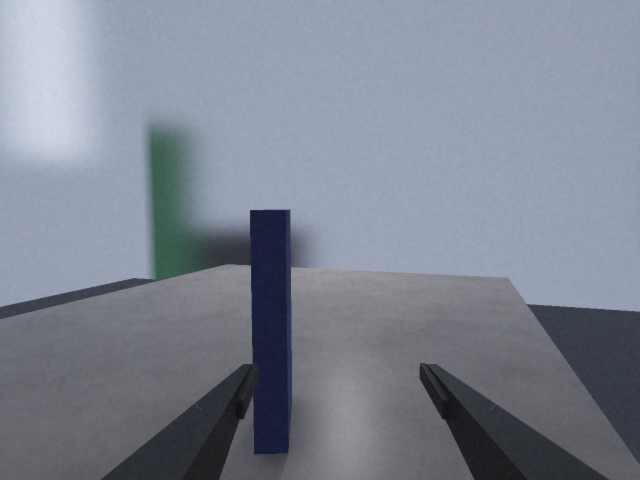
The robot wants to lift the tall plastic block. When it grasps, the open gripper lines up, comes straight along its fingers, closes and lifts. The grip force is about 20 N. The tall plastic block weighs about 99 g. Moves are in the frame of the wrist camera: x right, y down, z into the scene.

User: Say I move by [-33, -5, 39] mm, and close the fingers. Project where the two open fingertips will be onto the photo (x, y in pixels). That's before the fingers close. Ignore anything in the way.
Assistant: [201, 333] and [327, 333]

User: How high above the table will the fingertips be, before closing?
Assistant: 61 mm

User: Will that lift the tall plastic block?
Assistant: No.
